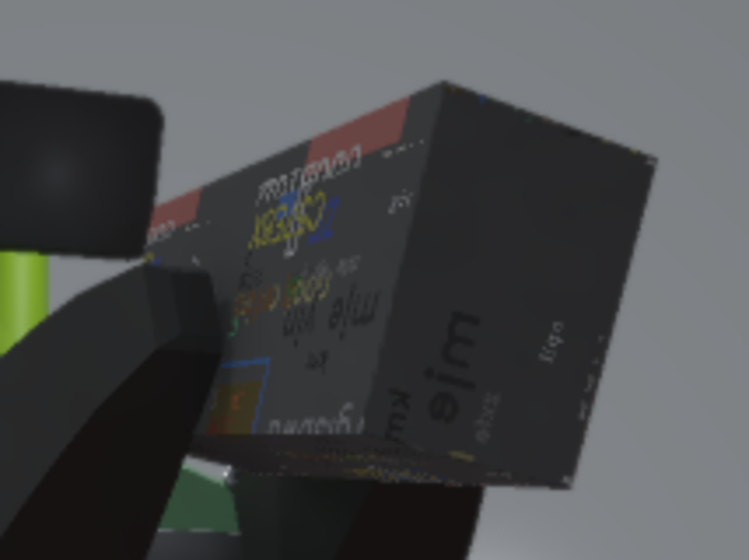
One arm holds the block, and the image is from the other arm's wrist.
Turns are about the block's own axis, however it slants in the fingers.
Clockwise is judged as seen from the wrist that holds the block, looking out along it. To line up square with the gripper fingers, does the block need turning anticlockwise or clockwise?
clockwise
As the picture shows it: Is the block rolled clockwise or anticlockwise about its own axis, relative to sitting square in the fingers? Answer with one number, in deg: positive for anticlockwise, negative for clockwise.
-10
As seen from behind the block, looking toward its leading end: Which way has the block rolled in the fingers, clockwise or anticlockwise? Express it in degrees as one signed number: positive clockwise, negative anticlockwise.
-10
